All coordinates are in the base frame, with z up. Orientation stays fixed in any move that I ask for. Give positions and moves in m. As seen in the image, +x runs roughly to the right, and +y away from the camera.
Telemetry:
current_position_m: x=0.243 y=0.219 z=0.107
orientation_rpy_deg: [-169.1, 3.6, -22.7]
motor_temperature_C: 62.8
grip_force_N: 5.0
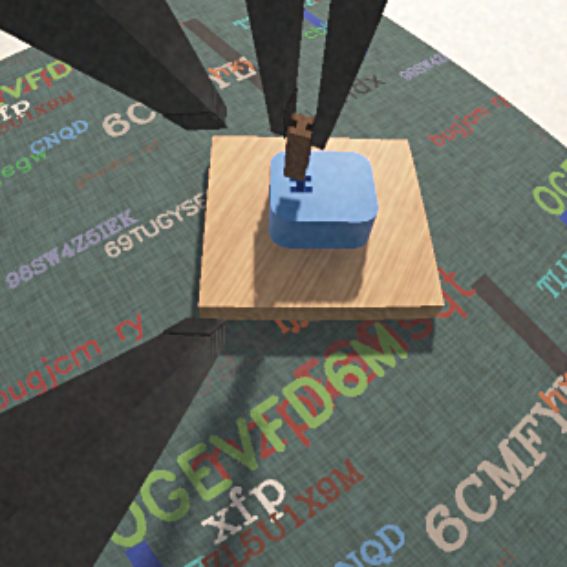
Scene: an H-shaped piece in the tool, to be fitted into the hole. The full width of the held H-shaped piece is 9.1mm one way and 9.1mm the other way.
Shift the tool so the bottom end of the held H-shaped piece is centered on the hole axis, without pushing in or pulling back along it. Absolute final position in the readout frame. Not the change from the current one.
x=0.246 y=0.218 z=0.107
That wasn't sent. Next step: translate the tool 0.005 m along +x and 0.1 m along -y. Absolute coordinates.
x=0.248 y=0.119 z=0.107
